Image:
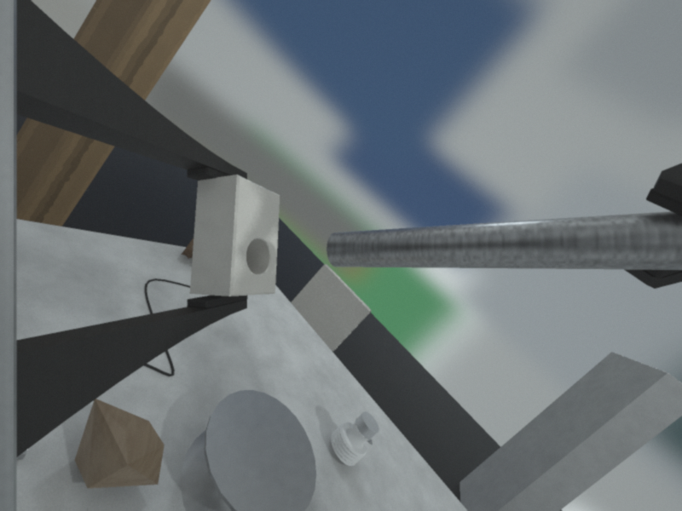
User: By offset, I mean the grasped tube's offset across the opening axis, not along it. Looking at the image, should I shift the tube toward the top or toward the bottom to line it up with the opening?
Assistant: Shift it toward the bottom of the image.
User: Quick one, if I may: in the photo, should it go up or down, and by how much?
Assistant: Down, 1.9 mm
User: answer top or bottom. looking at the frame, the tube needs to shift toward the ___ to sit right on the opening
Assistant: bottom
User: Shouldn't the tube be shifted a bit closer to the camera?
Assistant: Yes
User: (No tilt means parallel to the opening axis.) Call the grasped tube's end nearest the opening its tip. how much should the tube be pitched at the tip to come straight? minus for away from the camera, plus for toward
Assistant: +8°
